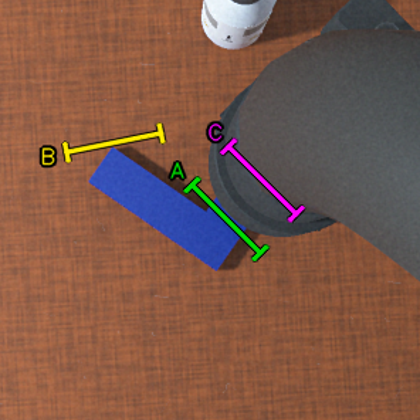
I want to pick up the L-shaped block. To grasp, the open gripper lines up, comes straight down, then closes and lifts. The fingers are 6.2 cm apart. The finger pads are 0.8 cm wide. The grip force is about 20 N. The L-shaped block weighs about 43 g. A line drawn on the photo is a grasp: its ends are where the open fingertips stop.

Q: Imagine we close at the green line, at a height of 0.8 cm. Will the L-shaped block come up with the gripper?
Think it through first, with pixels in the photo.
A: Open fingertips: (192, 185) and (260, 252)
Way in: clear.
The fingers overlap it by 0.5 cm from their tips.
Width at the pads: 2.8 cm
Once gripped, the pads press on it about 10° from head-on.
Weight: about 43 g
Center of mass: (187, 205), 2.8 cm horizontally from the middle of where it's gripped
The pads can hold that.
Answer: Yes
